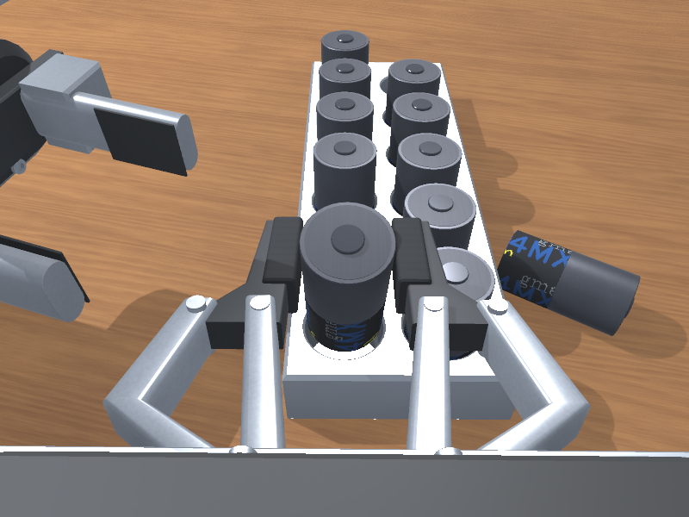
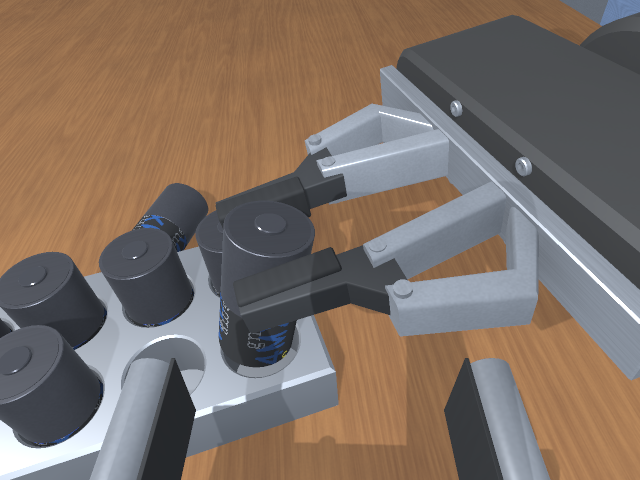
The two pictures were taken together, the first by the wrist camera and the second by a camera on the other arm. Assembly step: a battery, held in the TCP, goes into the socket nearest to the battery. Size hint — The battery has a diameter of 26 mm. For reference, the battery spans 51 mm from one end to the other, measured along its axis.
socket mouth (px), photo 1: x=344, y=325
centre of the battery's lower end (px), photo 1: x=344, y=316
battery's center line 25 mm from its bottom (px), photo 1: x=345, y=283
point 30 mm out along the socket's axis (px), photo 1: x=344, y=265
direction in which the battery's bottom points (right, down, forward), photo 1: [-0.02, 0.50, 0.87]
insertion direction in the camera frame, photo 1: [-0.01, 0.70, 0.71]
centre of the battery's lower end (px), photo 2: x=256, y=336
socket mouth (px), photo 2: x=260, y=340
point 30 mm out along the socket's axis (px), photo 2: x=245, y=287
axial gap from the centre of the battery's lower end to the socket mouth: 3.2 mm
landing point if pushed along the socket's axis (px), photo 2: x=257, y=341
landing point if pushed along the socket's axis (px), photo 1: x=344, y=322
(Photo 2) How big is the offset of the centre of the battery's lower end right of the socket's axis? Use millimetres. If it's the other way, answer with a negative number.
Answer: -1.2
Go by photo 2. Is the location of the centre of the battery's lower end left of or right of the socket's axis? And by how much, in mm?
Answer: 1.2 mm left
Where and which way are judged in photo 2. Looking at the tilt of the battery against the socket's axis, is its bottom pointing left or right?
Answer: left
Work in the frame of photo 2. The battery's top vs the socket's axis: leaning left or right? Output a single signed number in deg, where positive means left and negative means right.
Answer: -15
